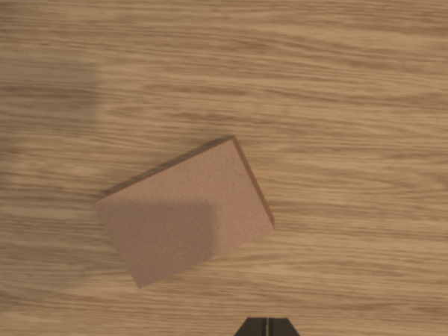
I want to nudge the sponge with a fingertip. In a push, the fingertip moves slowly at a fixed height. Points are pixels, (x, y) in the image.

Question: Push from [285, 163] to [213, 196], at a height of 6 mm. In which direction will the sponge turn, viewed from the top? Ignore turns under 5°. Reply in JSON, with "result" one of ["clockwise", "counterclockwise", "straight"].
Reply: {"result": "straight"}
